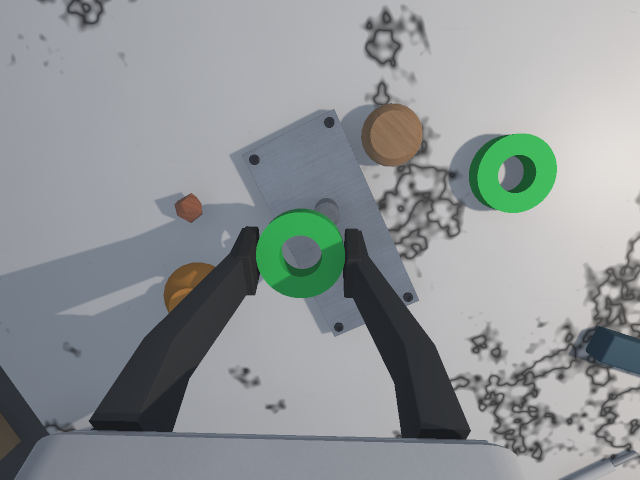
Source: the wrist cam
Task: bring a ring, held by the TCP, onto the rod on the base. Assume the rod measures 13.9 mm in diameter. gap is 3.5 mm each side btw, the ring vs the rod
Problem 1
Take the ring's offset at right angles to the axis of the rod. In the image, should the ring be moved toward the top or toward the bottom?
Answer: Top

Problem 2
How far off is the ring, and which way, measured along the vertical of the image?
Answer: 17.4 mm toward the bottom

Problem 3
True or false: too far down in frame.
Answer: True

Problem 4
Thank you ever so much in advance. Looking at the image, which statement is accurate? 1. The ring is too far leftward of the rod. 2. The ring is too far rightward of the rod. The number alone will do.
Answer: 1

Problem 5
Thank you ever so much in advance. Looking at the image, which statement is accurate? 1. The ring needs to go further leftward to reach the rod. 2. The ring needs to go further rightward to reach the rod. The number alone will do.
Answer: 2
